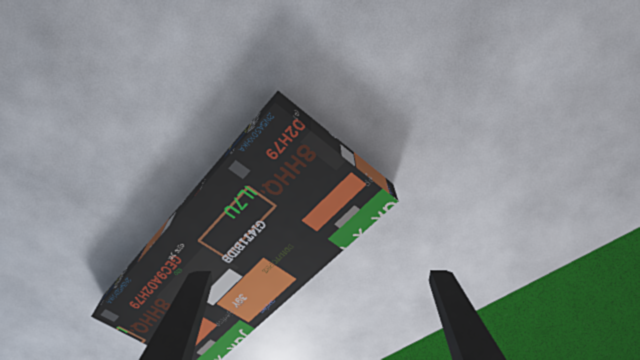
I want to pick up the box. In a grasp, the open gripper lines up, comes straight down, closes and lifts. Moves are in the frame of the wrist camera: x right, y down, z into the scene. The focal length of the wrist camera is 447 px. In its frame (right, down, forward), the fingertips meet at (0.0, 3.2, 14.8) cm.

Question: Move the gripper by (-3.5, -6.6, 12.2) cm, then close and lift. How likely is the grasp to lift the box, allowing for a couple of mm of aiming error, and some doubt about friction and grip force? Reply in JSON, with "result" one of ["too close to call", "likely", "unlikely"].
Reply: {"result": "unlikely"}
